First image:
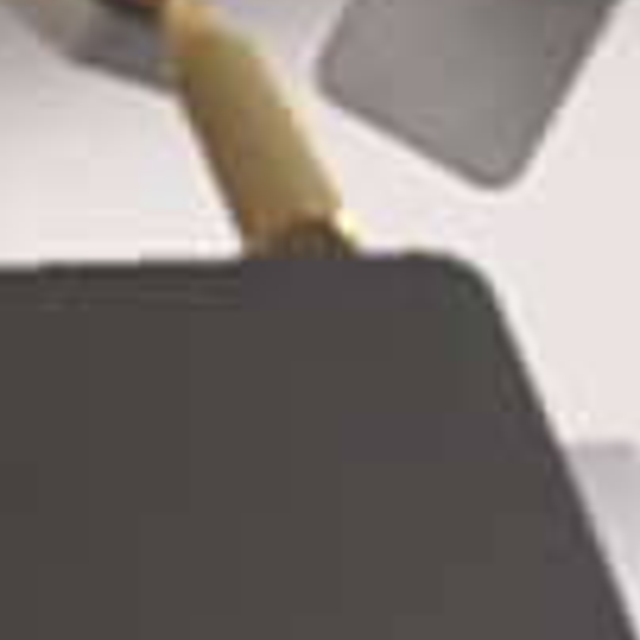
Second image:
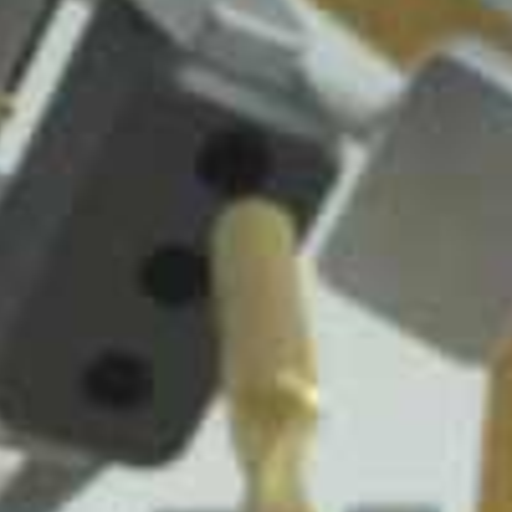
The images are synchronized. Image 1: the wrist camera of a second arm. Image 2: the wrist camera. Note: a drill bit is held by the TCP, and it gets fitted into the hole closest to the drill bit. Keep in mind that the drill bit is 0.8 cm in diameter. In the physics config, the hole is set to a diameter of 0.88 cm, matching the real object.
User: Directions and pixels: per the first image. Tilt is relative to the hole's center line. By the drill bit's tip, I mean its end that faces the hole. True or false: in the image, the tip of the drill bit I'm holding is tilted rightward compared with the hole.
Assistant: True
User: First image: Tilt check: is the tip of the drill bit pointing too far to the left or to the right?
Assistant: right
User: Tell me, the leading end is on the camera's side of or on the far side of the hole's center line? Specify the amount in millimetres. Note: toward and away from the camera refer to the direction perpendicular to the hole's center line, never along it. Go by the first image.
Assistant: 2 mm to the far side
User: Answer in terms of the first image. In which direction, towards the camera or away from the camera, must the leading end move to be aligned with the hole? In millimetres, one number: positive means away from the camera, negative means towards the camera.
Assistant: -2
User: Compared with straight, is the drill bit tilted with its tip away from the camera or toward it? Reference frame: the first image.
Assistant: It's tilted with its tip toward the camera.
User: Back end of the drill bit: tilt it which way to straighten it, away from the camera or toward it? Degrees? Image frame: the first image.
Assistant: Toward the camera, 4°
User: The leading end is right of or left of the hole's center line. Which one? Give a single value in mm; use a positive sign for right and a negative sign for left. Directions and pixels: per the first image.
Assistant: 0
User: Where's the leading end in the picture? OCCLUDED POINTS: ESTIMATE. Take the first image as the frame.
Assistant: (307, 256)
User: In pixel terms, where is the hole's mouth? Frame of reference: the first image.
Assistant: (352, 410)
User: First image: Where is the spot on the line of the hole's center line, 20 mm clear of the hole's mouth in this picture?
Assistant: (300, 238)
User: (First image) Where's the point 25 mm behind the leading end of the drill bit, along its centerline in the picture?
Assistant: (238, 117)
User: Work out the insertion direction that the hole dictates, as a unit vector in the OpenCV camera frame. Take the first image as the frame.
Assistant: [0.01, 0.49, -0.87]
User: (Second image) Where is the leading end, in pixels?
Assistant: (252, 233)
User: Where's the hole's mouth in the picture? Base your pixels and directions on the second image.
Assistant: (234, 165)
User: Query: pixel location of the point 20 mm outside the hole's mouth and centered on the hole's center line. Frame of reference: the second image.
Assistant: (264, 244)
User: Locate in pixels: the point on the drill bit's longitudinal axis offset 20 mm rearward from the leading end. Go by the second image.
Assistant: (264, 332)
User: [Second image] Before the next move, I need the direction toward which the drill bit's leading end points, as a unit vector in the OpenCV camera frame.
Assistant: [0.00, -0.45, 0.89]
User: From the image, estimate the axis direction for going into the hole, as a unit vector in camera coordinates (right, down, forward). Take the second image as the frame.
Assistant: [-0.11, -0.44, 0.89]
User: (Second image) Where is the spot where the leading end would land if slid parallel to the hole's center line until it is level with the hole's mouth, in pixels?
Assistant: (223, 154)
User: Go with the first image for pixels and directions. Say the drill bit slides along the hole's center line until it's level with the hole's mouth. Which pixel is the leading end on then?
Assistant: (361, 432)
